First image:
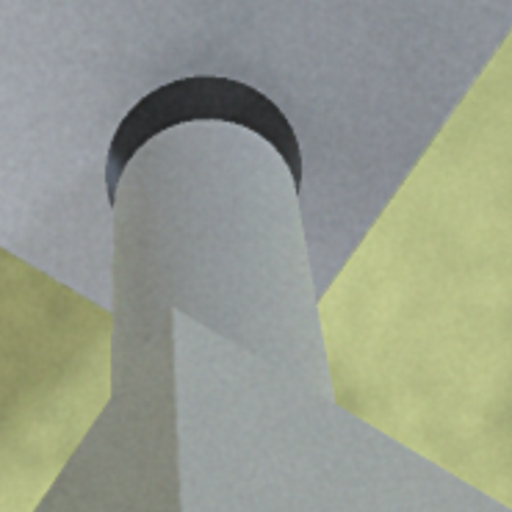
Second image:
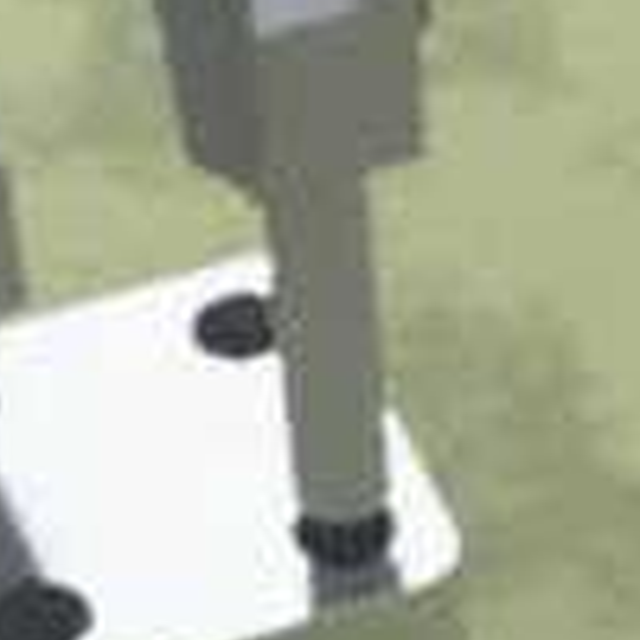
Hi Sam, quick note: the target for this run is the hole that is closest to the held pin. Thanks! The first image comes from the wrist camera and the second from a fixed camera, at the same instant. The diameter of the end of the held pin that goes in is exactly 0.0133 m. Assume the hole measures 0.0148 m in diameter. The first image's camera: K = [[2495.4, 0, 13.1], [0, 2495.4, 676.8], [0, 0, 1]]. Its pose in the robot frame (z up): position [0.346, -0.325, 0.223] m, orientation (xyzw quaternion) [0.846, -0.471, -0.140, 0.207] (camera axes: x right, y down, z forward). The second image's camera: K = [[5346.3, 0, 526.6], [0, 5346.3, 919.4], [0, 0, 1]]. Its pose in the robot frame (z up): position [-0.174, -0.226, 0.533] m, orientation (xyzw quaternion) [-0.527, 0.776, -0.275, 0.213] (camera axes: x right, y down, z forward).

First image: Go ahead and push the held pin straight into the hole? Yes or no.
Yes. It's lined up and straight, so slide it straight in.
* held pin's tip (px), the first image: x=205, y=209
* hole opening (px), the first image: x=203, y=173
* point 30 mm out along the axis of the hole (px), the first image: x=214, y=315
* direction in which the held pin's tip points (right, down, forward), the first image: [0.04, -0.48, 0.87]
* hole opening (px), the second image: x=344, y=529
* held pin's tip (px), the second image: x=341, y=486
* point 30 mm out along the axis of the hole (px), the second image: x=328, y=360
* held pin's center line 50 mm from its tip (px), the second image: x=314, y=193
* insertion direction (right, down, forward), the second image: [0.04, 0.65, 0.76]
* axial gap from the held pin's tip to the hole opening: 8 mm
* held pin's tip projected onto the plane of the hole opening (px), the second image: x=345, y=529
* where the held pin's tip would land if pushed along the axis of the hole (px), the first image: x=202, y=175
